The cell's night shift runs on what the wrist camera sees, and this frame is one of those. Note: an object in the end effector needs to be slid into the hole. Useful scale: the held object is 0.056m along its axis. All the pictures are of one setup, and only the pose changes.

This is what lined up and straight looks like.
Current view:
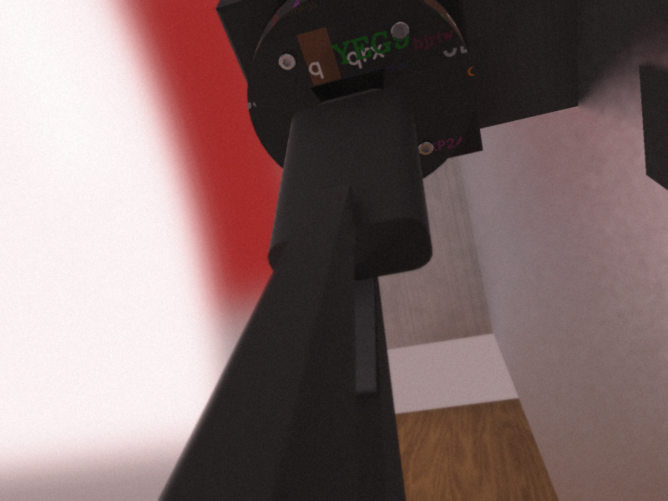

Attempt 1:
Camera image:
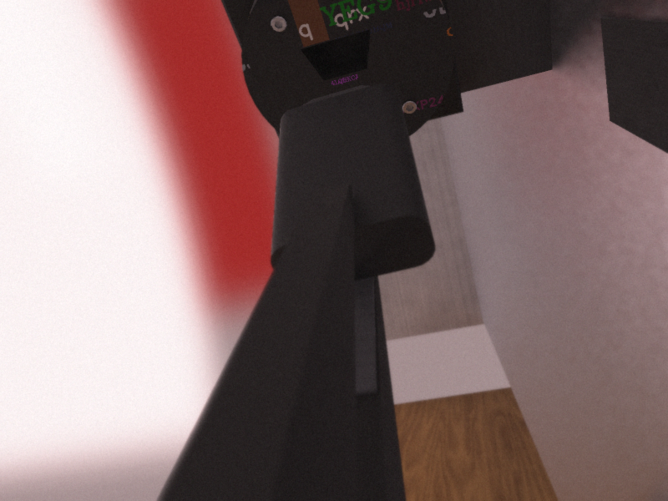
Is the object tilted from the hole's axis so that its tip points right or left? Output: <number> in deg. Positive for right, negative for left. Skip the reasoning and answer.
-3
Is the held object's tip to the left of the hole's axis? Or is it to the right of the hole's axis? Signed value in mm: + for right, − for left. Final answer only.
0.1
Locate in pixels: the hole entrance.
[340, 57]
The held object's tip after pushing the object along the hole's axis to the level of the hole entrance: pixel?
[340, 65]
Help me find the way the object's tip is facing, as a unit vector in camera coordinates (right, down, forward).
[-0.03, -0.68, 0.73]

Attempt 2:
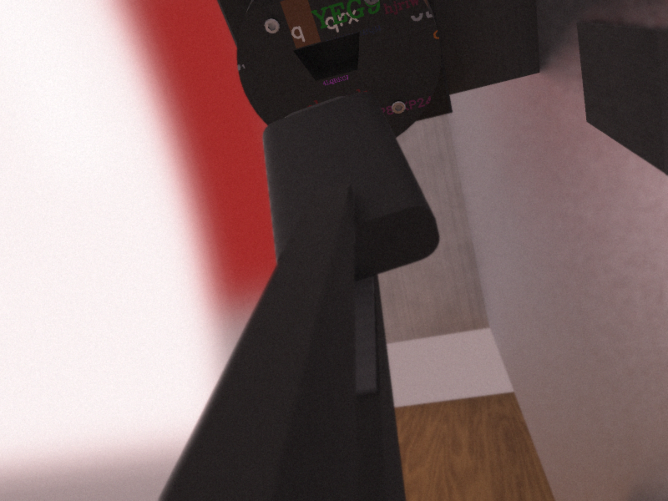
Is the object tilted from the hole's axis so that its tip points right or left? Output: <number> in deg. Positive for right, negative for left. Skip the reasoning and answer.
-10
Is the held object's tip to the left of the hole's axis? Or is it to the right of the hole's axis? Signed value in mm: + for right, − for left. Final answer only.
-1.9
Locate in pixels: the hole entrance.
[331, 58]
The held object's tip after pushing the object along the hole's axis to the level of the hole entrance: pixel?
[324, 67]
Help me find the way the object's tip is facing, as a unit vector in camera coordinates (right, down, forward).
[-0.15, -0.63, 0.76]

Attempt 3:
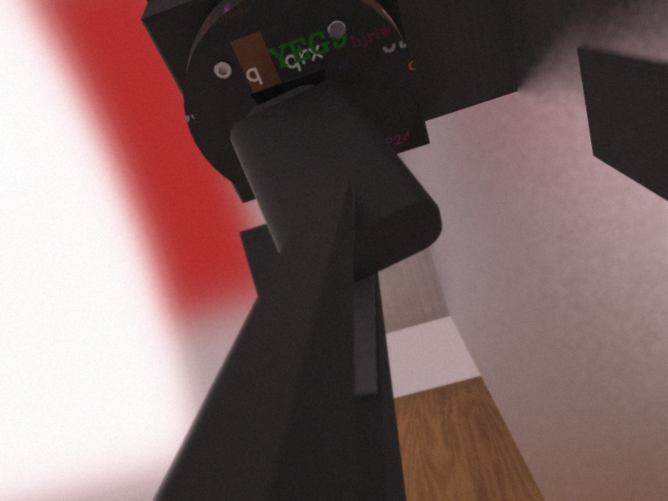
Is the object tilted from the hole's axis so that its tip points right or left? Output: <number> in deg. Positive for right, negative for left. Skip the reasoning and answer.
-15
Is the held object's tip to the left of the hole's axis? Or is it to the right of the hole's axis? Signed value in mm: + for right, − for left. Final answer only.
-3.4
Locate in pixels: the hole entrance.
[294, 100]
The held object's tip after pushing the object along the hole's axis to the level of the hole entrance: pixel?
[281, 102]
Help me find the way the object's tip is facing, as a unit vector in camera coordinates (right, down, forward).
[-0.34, -0.64, 0.68]

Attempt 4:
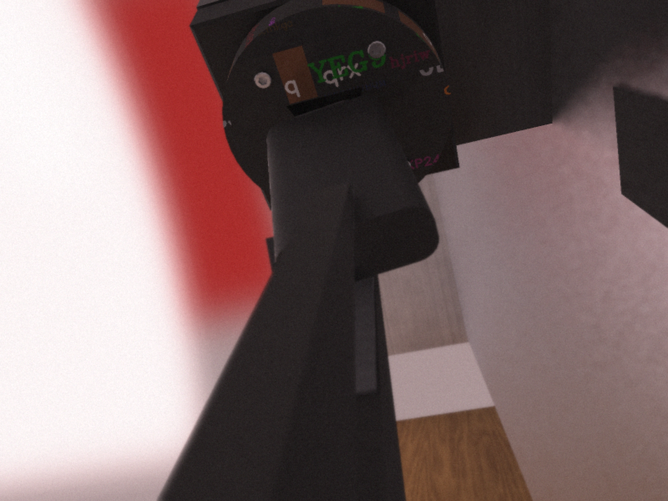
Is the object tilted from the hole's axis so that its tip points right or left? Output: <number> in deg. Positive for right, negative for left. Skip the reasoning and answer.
-7
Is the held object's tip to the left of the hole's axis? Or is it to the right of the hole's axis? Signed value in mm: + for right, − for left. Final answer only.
-1.6
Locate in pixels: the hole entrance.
[329, 114]
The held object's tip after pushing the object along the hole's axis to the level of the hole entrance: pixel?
[323, 117]
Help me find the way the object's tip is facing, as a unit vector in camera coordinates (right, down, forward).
[-0.13, -0.61, 0.78]

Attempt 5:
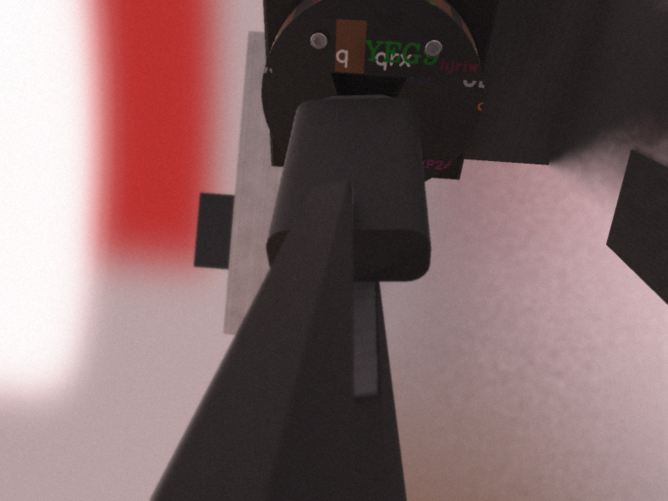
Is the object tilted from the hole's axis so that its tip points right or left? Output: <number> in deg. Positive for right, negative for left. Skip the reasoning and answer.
-1
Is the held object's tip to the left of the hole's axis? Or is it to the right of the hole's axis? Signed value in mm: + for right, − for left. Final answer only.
-2.2
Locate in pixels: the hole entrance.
[367, 93]
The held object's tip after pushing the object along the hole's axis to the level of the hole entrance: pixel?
[359, 90]
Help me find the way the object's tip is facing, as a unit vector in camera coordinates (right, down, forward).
[0.06, -0.67, 0.74]

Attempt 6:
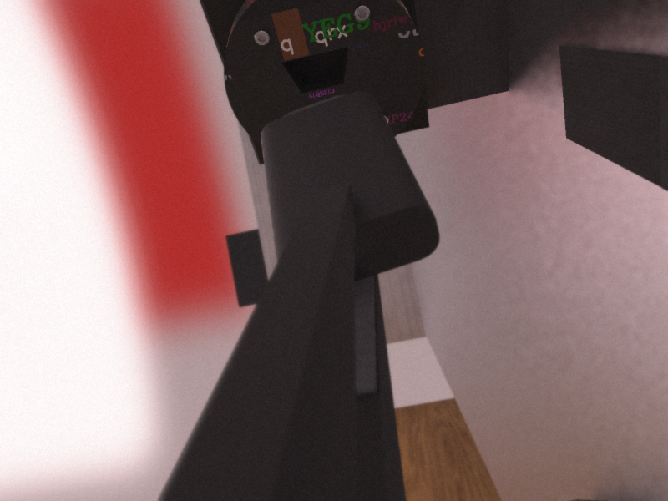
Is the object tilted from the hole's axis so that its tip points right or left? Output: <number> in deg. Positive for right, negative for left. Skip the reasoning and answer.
-6
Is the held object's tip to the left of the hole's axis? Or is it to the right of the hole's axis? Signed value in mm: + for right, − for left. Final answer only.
-1.5
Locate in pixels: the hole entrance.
[318, 72]
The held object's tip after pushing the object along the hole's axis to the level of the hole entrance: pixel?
[313, 69]
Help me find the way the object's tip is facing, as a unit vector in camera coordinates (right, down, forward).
[-0.16, -0.63, 0.76]

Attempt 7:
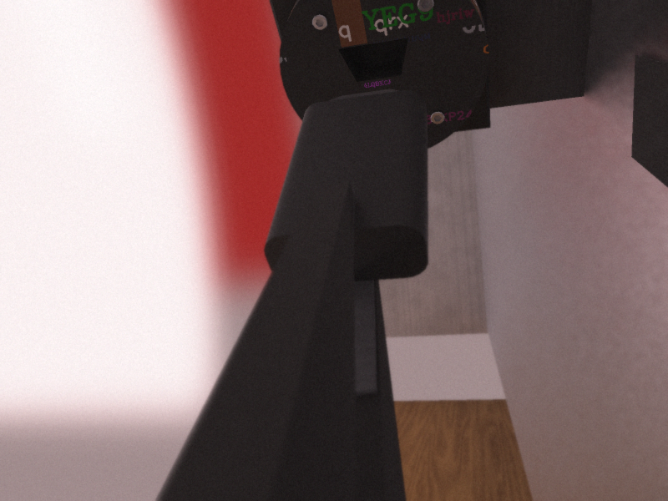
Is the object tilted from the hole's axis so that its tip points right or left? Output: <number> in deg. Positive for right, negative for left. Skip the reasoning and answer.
0
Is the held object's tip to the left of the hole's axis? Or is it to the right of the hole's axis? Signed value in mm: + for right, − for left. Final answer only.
-0.6
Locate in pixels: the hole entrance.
[375, 61]
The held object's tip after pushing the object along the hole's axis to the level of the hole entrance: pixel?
[374, 60]
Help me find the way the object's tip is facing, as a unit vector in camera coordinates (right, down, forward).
[0.12, -0.68, 0.72]
